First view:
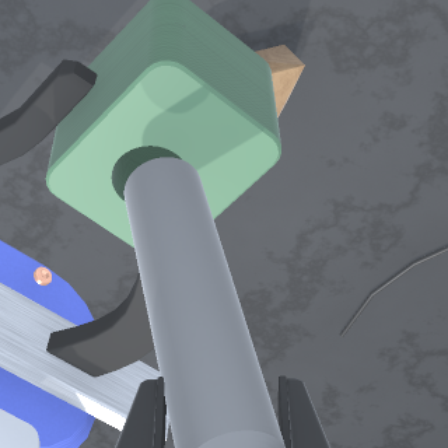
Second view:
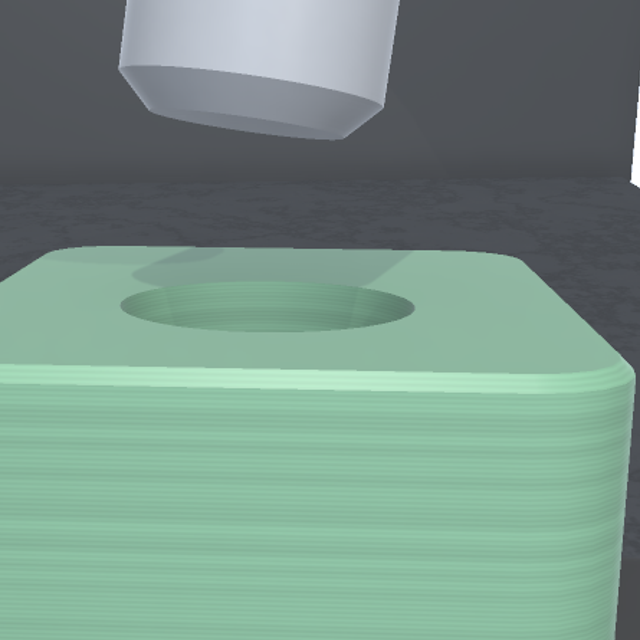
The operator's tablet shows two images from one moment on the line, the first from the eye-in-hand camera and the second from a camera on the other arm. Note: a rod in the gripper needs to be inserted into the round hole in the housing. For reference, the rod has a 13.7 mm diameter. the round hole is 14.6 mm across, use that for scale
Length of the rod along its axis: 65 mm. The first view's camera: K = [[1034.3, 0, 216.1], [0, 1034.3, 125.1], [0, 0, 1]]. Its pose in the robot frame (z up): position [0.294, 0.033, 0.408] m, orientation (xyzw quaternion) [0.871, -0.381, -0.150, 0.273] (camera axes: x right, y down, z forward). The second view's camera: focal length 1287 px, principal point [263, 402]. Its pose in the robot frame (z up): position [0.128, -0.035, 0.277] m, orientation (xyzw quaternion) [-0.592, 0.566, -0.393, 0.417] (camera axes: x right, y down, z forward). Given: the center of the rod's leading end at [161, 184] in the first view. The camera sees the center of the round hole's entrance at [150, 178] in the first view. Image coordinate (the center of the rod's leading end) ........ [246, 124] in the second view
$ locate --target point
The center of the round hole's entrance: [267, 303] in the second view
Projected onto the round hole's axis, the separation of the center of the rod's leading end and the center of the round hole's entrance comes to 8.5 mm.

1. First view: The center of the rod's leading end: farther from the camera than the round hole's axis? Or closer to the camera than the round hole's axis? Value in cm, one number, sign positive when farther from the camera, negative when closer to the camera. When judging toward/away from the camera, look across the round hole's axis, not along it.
-0.49

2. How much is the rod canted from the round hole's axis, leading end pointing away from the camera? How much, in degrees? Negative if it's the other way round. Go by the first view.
1

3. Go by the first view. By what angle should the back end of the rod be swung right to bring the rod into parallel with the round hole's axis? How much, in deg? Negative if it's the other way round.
-10

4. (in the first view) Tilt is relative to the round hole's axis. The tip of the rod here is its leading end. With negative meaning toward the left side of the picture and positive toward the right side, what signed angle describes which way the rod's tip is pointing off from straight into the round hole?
-10°

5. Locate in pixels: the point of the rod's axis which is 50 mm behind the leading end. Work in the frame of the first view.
[215, 392]

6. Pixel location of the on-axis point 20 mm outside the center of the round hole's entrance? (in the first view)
[146, 246]

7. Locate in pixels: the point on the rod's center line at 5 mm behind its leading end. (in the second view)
[260, 26]

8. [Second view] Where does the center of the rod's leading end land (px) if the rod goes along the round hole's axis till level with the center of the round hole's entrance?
[246, 287]

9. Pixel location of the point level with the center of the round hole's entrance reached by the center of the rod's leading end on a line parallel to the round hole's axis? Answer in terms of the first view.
[162, 157]

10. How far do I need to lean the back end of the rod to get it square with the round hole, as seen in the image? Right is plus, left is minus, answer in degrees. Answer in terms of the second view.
-7°

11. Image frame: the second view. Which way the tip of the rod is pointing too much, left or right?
It points too much to the left.

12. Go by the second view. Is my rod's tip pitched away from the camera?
No.
